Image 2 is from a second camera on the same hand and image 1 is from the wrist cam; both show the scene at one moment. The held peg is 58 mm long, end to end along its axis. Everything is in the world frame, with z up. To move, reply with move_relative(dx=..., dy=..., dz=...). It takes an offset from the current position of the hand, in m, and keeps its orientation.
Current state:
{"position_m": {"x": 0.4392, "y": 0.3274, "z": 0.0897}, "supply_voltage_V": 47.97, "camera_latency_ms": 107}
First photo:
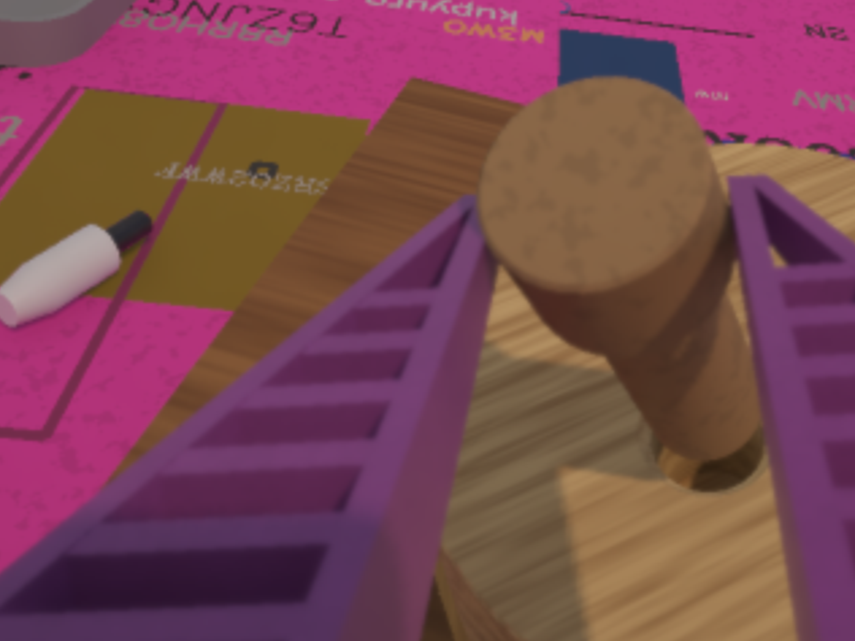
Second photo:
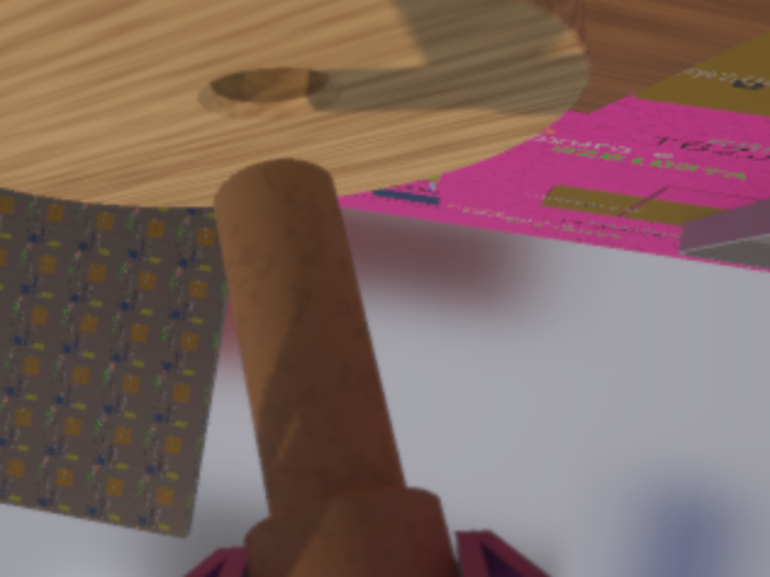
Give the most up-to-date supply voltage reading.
47.97 V
